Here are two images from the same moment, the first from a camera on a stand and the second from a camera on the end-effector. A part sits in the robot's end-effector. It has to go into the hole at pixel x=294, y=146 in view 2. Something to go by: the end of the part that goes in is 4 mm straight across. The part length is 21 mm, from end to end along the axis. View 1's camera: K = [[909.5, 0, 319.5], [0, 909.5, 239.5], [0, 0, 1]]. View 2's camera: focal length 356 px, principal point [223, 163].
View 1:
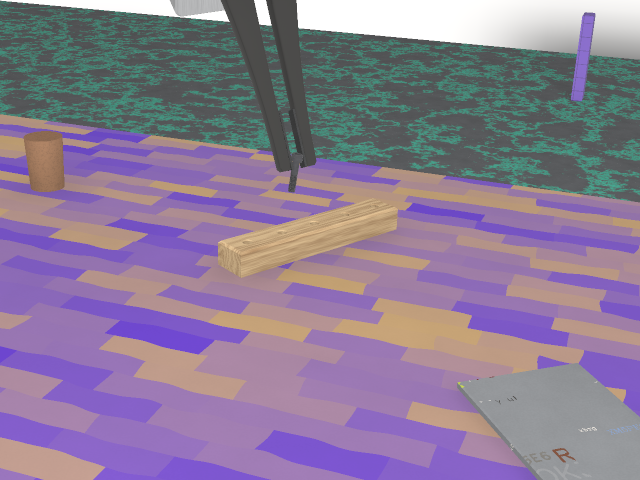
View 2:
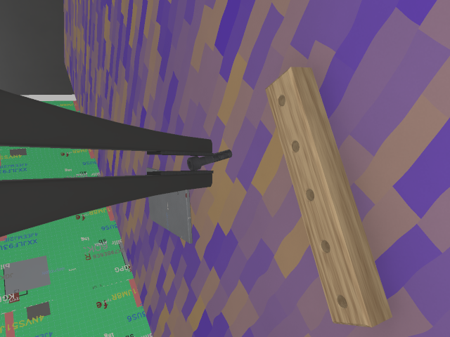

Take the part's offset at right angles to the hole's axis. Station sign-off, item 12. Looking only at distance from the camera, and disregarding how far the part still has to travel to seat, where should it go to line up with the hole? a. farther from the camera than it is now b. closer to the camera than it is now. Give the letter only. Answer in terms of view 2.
b
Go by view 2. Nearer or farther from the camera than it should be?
farther
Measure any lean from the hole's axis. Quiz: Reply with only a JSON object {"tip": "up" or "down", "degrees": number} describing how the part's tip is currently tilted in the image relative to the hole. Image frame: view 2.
{"tip": "up", "degrees": 8}
